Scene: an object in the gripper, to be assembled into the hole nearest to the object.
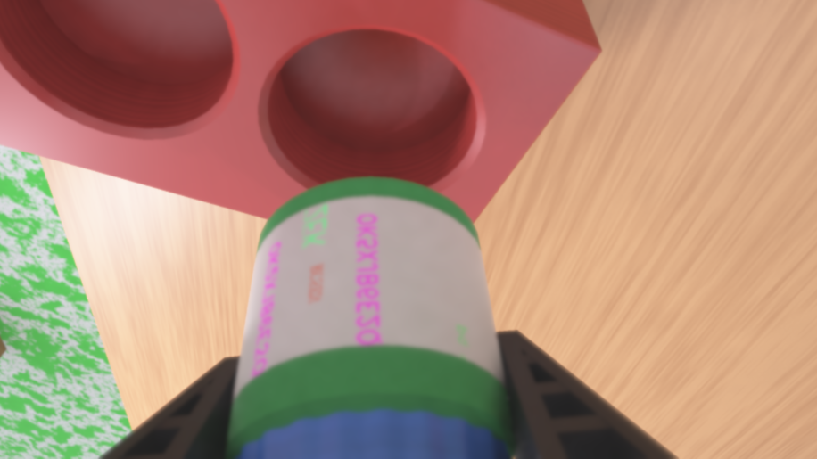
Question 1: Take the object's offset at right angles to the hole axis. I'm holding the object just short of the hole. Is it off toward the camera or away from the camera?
It's off away from the camera.
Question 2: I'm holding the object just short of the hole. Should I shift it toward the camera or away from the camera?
I should shift it toward the camera.
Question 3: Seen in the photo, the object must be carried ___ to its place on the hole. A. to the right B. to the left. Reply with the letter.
B
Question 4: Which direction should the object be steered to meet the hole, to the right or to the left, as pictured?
It should be steered to the left.
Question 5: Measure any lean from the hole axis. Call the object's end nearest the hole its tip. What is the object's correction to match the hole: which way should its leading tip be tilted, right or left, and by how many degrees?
Right, 3.8 degrees
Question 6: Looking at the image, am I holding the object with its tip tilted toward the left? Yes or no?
Yes
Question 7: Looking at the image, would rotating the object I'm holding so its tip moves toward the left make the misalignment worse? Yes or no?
Yes
